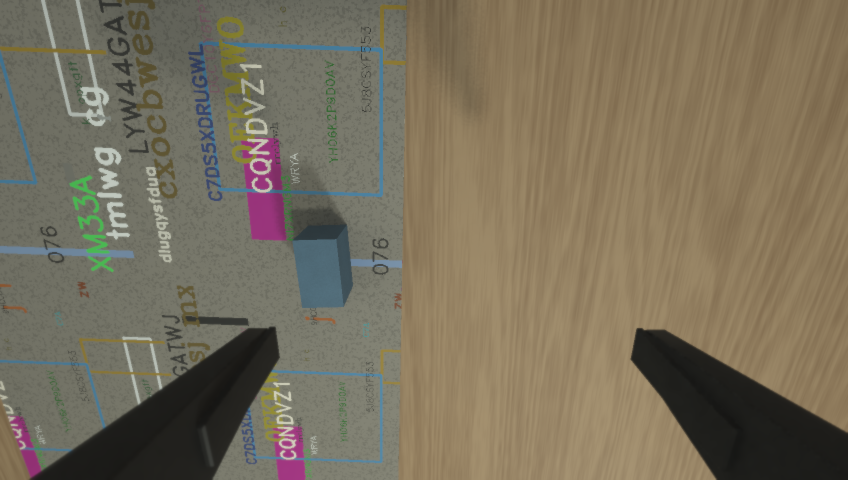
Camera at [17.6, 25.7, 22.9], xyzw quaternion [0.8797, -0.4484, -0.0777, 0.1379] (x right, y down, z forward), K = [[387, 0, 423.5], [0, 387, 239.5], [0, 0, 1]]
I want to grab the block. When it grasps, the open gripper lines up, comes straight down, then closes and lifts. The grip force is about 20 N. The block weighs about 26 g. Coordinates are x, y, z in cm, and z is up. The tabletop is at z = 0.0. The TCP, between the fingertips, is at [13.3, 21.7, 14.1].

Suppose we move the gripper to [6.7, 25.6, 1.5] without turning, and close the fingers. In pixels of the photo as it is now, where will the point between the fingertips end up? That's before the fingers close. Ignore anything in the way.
[323, 268]

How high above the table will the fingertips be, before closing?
1.5 cm

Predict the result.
It's held firmly, and lifts cleanly.

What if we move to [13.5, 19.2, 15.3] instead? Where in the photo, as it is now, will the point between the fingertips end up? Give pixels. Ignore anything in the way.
[544, 416]

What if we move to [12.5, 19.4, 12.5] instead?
[494, 367]

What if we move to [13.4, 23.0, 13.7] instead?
[419, 305]

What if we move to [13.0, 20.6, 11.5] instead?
[471, 324]
